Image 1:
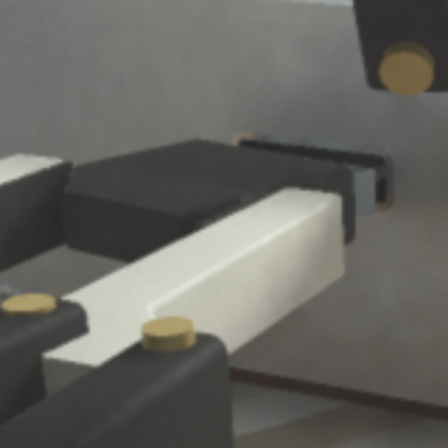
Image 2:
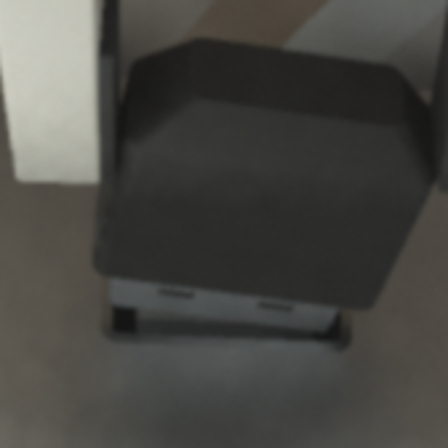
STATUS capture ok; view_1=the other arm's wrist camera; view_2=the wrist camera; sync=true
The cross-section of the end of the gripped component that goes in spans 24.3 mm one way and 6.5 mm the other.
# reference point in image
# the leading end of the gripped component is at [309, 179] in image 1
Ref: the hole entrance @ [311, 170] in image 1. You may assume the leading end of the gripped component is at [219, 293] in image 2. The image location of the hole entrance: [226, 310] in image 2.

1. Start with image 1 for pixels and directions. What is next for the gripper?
Swing the gripped component's back end 6 deg down in the image and 7 deg towards the camera, pivoting on its leading end. Shift the gripped component 1.0 mm up in the image and 0.5 mm away from the camera. Then slide it straight in.

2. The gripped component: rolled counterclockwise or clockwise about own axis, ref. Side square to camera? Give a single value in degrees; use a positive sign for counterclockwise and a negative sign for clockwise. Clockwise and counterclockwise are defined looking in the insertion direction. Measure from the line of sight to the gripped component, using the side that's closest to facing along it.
-20

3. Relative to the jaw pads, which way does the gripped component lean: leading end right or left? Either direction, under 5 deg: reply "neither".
Right
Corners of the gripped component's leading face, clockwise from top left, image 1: [246, 146], [376, 169], [376, 213], [247, 188]
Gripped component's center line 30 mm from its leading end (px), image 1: [158, 221]
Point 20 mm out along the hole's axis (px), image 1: [233, 205]
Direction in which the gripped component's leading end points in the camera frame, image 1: [0.50, -0.22, 0.84]
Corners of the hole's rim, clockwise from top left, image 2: [114, 278], [339, 287], [342, 343], [110, 333]
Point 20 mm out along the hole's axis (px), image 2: [238, 194]
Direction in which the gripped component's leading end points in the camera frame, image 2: [-0.18, 0.69, 0.70]
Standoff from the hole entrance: 2.0 mm
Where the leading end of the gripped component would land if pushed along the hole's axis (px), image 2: [218, 304]
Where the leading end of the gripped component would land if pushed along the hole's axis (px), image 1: [317, 175]

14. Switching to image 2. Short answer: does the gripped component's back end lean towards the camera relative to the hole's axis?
Yes

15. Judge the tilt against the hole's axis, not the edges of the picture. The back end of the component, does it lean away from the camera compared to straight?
No
